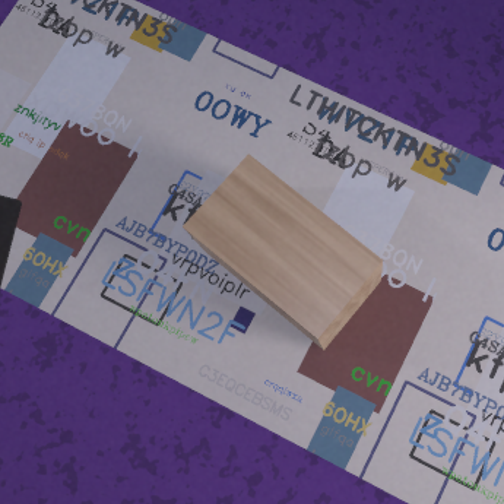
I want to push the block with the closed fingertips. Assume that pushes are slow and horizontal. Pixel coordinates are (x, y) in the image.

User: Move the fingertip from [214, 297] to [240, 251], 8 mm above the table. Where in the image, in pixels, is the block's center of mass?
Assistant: [287, 255]

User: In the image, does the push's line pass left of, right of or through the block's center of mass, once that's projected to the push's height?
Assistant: Left of it

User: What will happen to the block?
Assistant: It slides, and turns clockwise by about 20° (seen from above).
